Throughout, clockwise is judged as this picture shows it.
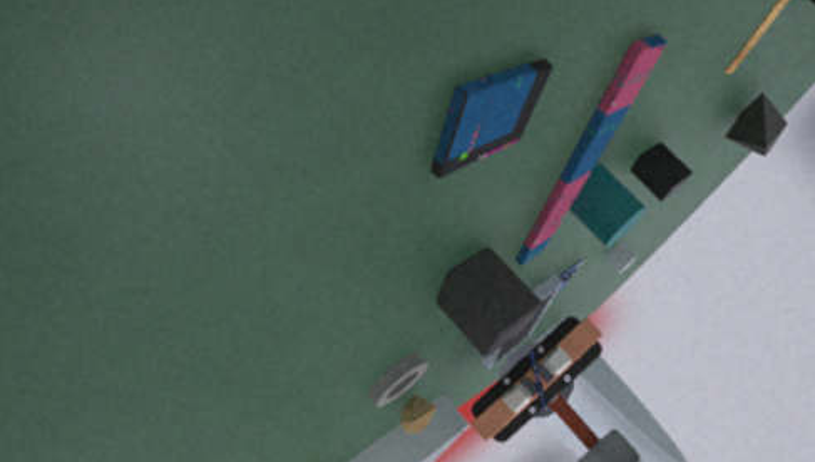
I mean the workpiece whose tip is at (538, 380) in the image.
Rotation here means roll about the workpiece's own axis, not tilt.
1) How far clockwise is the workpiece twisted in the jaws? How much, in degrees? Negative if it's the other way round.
+28
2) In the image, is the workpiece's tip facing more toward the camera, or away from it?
Toward
